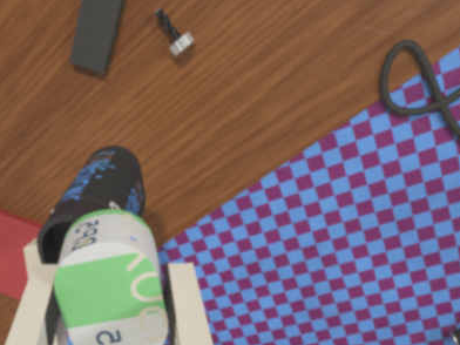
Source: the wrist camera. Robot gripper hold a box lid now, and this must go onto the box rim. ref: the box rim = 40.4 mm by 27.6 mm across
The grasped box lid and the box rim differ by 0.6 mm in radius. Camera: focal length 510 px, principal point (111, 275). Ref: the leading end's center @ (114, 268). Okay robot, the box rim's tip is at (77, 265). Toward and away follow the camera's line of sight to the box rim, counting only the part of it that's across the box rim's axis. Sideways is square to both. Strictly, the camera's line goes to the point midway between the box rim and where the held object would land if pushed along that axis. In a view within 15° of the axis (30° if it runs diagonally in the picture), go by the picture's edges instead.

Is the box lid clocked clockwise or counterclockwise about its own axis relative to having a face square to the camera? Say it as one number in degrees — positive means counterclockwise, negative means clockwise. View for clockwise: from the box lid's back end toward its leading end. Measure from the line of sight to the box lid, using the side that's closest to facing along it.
15.8
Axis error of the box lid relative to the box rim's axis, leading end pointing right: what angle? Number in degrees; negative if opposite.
-6.9
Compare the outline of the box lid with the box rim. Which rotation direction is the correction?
Clockwise
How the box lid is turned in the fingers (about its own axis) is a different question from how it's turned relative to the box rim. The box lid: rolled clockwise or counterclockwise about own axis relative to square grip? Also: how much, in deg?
11.7° counterclockwise
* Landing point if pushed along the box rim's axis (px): (116, 262)
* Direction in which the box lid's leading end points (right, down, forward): [0.03, -0.47, 0.88]
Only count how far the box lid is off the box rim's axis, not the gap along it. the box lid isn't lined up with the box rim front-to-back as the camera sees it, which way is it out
forward, toward the camera
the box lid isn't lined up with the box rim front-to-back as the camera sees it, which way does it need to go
back, away from the camera
